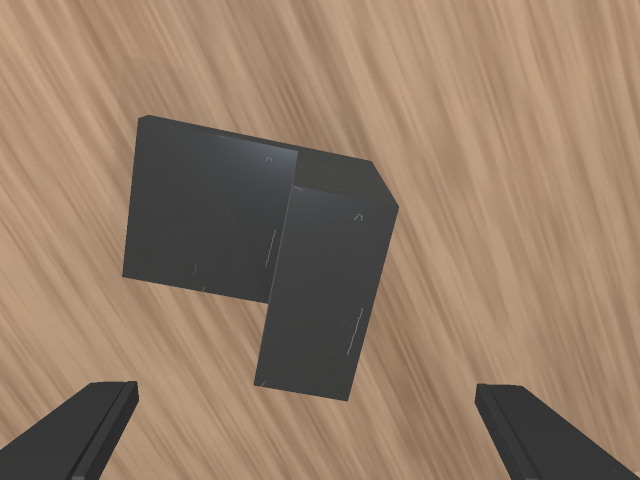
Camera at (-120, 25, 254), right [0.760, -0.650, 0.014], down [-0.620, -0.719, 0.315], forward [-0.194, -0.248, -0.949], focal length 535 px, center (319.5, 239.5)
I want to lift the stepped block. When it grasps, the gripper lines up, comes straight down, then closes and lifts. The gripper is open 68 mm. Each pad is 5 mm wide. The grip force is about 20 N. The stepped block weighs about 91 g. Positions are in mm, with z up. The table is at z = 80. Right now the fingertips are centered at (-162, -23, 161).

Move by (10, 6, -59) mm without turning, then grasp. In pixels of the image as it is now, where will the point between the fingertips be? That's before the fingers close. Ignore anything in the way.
(321, 245)

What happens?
It's held firmly, and lifts cleanly.

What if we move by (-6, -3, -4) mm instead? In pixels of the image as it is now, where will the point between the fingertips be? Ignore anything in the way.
(294, 404)

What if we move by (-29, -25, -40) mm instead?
(291, 422)

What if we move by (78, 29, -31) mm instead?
(495, 14)

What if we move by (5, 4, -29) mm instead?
(312, 301)
